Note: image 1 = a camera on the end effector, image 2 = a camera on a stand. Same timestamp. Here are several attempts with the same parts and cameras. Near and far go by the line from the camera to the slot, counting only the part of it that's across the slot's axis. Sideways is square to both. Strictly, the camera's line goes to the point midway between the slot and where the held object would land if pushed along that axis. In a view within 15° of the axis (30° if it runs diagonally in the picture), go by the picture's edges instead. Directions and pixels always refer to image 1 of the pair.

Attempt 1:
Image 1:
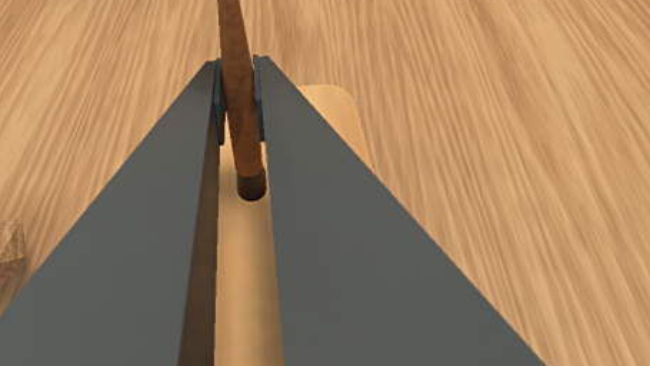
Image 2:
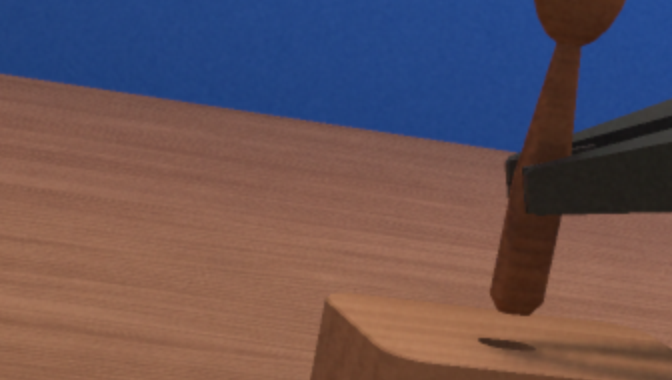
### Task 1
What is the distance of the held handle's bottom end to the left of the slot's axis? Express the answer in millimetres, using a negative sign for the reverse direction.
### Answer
0.0
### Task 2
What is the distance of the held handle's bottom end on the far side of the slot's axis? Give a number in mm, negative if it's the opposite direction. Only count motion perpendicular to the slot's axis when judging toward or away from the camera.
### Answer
0.0
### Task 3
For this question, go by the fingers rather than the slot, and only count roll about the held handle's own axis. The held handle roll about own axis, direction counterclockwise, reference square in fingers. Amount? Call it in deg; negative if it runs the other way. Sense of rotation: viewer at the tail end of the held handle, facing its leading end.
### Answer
0
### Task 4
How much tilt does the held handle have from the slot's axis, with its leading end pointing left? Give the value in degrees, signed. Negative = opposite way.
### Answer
0
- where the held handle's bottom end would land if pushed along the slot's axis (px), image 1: (251, 180)

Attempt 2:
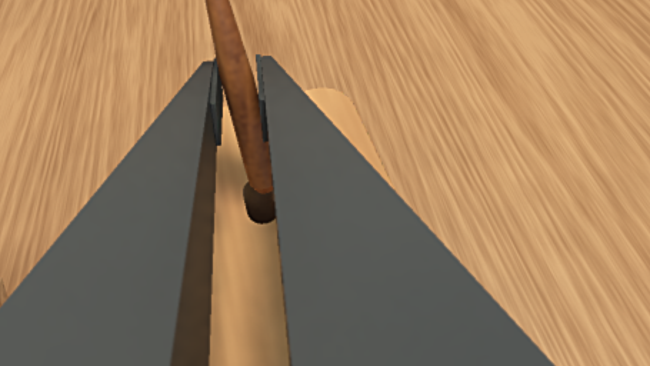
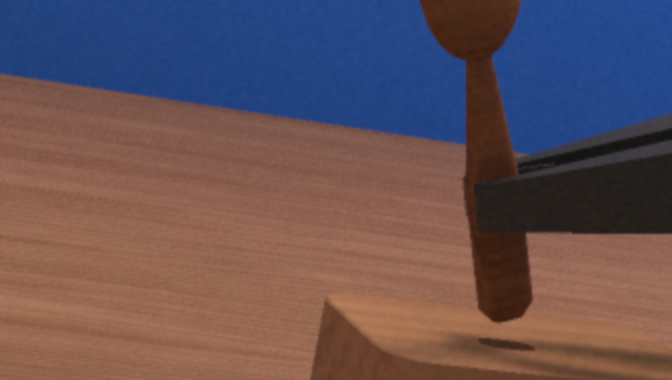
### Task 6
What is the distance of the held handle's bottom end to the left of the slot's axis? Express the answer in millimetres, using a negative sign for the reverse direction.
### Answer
-1.6
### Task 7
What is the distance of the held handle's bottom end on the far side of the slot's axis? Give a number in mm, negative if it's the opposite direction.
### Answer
1.0
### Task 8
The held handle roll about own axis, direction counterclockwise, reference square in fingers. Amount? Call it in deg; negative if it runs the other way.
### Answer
9
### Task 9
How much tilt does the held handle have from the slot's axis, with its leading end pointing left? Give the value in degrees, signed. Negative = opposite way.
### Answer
-7
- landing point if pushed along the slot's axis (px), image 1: (265, 197)

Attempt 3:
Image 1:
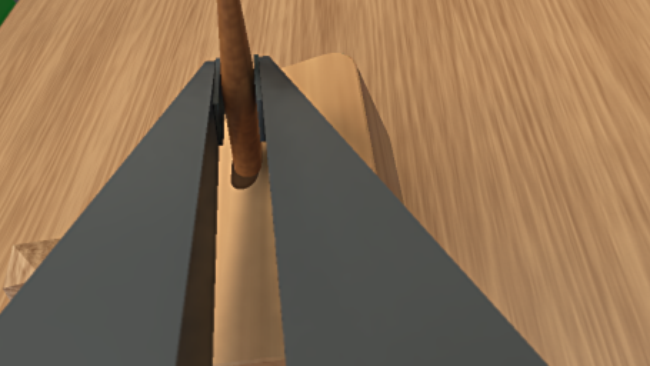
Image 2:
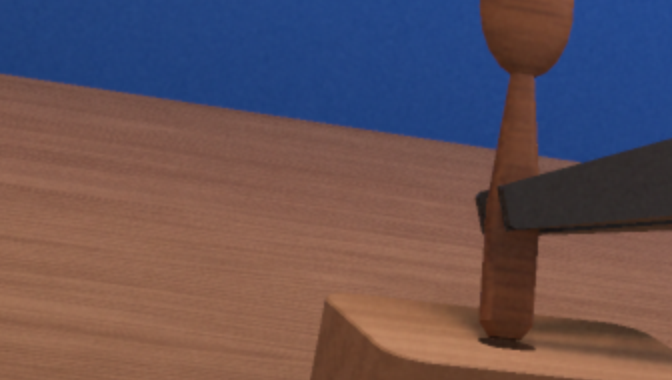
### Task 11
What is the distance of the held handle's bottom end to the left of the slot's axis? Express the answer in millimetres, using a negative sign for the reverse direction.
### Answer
-1.8
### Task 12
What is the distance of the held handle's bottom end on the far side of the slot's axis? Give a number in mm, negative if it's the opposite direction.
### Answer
-1.1
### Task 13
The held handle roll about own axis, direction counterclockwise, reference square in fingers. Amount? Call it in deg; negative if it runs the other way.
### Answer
-5
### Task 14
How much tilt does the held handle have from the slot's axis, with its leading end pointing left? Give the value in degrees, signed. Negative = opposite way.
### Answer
17
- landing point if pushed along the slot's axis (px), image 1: (250, 166)

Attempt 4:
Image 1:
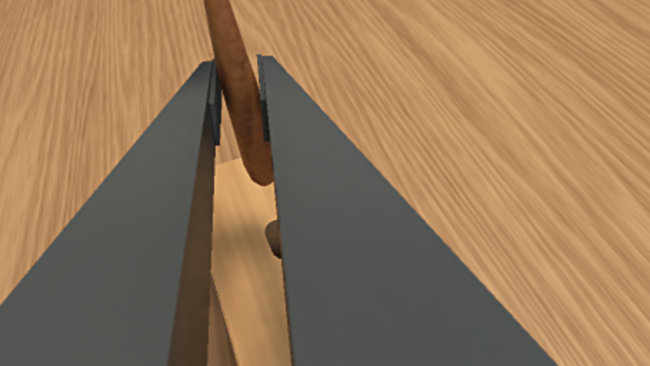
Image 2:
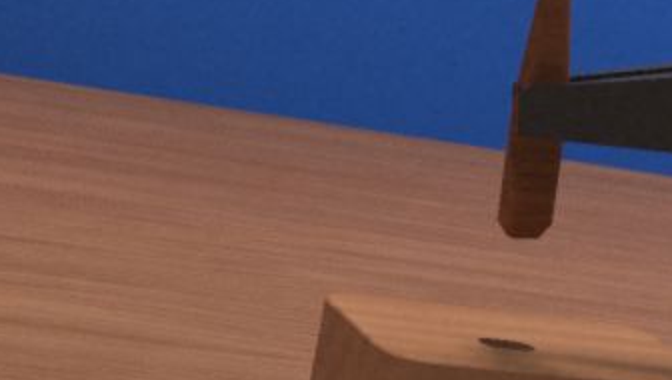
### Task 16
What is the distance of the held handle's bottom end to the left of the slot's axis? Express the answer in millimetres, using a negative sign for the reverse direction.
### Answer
3.5
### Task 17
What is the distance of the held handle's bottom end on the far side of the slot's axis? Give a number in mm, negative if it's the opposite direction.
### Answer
2.3
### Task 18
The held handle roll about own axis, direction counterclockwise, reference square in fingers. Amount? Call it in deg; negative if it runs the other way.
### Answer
19
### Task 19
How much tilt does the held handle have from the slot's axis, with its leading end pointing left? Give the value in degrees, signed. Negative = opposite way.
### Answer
-5
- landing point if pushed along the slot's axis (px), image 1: (271, 234)

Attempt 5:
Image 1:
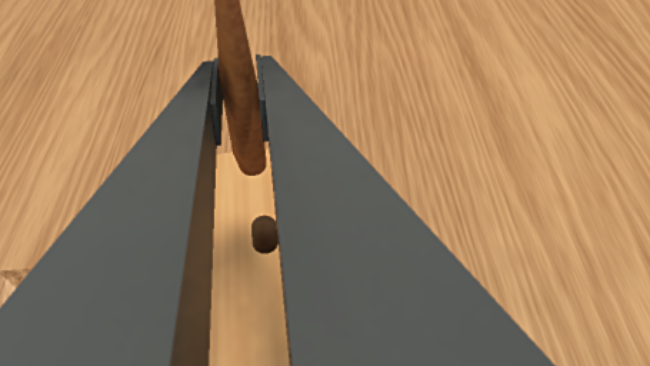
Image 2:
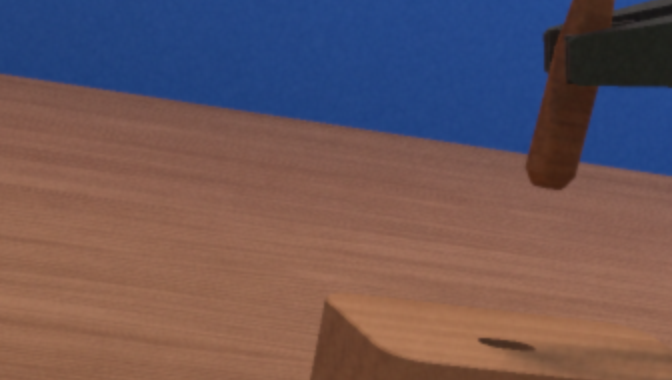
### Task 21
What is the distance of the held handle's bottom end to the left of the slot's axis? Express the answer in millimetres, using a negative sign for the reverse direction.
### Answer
1.6
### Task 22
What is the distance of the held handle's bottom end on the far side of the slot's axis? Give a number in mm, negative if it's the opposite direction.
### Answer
-1.2
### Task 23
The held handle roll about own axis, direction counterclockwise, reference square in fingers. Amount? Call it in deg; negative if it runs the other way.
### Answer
18
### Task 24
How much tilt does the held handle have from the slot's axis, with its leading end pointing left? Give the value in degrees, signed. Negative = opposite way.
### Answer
0
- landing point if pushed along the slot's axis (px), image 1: (260, 237)

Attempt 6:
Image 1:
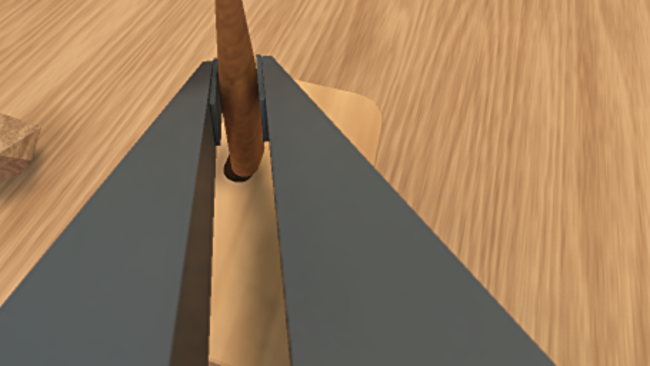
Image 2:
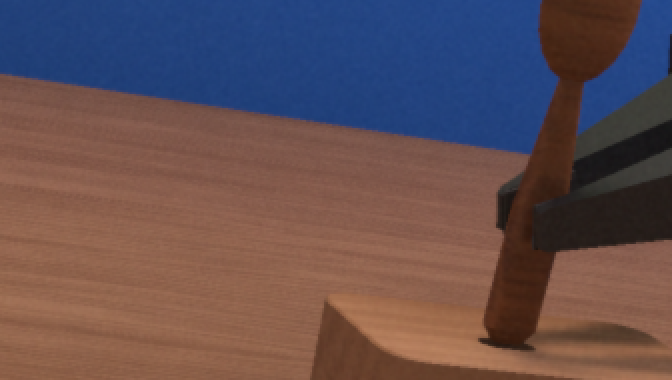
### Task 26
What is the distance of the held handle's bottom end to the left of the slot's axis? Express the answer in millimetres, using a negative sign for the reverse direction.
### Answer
-2.3
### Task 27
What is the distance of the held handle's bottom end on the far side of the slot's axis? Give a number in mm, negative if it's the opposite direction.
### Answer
-1.4
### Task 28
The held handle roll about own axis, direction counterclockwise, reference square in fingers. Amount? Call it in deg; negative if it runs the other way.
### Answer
-19
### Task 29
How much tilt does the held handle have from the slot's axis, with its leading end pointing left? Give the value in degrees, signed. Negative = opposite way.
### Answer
-4
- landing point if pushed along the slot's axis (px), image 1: (249, 164)
